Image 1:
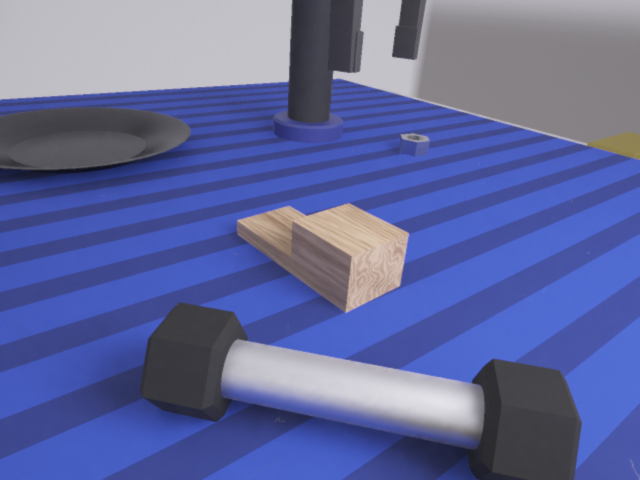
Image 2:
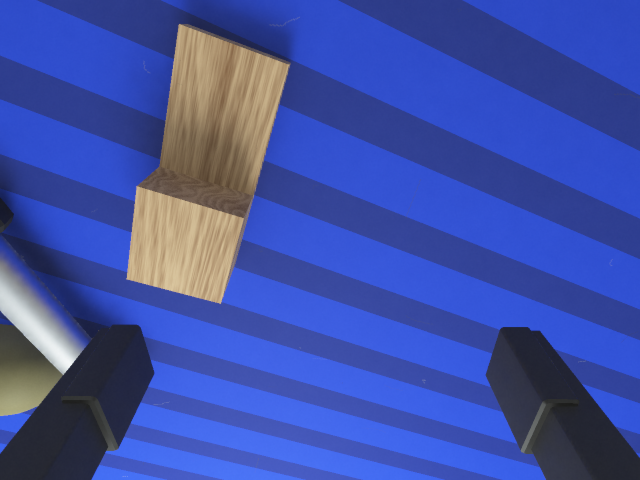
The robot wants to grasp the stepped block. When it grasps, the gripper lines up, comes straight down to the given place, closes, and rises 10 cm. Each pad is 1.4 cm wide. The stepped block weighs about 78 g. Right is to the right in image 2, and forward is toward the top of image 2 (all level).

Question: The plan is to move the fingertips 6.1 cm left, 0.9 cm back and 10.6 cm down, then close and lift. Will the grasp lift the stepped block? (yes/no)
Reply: yes

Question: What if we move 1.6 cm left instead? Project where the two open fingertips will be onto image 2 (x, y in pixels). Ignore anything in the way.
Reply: (84, 349) and (426, 351)

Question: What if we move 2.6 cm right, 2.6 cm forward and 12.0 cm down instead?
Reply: (287, 129) and (461, 130)

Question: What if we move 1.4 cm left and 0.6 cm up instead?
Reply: (77, 370) and (441, 372)

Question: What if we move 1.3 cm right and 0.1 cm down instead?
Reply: (199, 347) and (540, 349)
